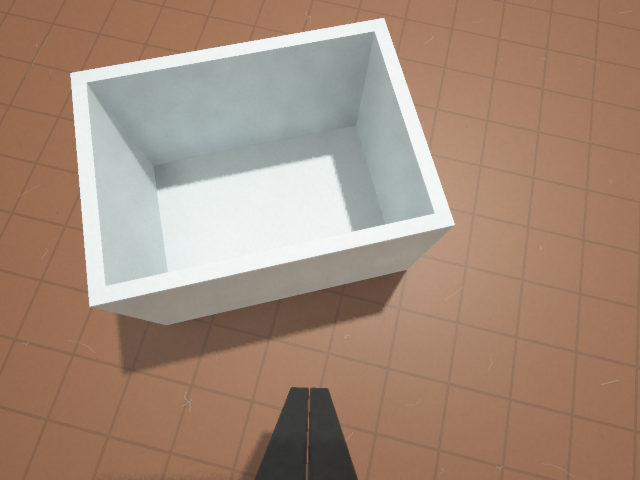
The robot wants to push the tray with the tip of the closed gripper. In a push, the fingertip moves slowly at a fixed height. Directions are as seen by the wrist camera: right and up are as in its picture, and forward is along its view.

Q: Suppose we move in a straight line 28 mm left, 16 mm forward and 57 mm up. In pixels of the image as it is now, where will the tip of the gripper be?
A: (208, 168)

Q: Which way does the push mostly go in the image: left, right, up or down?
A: up

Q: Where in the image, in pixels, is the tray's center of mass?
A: (266, 192)

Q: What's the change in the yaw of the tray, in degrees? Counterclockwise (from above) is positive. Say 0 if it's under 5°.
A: -25
